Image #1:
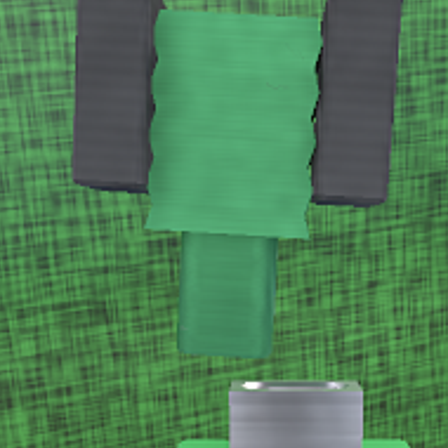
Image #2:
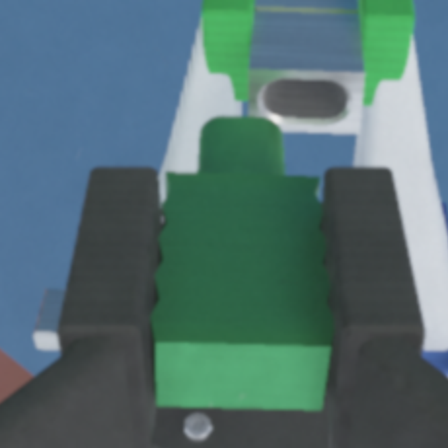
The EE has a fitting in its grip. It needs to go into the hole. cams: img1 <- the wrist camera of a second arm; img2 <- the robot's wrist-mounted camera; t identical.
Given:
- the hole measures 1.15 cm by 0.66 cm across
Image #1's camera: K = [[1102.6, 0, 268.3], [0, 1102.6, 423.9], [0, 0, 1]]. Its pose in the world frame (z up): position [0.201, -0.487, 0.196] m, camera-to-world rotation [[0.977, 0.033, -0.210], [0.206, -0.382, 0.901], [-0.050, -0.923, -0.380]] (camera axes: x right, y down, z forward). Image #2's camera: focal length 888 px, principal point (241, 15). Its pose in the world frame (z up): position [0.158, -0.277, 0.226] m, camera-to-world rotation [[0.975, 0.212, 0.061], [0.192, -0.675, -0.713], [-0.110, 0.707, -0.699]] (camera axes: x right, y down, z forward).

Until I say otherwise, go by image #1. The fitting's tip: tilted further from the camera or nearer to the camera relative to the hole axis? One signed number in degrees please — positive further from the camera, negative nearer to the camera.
1.0
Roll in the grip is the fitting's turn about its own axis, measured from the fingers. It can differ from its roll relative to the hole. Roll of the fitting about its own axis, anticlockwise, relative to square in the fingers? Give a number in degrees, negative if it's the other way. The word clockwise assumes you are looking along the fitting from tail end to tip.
-2.3
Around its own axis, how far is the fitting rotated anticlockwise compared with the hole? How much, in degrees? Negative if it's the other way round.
-2.3
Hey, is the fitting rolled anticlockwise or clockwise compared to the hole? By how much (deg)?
2.3° clockwise
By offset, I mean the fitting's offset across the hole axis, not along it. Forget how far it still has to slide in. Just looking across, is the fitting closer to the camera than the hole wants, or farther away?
closer
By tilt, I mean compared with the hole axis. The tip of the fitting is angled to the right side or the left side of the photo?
It is angled to the left side.
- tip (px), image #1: (223, 353)
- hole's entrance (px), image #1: (295, 385)
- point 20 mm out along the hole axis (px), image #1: (295, 212)
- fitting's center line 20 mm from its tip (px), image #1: (233, 175)
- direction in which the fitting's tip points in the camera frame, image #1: [-0.06, 0.98, 0.17]
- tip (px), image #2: (241, 132)
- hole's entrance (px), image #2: (305, 102)
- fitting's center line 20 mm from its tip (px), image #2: (241, 248)
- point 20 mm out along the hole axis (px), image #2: (305, 208)
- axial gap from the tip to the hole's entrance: 4.0 mm
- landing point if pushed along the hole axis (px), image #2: (243, 114)
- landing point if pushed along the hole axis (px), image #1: (223, 388)
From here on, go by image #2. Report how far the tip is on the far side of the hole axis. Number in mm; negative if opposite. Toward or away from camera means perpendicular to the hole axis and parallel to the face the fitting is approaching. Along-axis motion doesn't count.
2.6
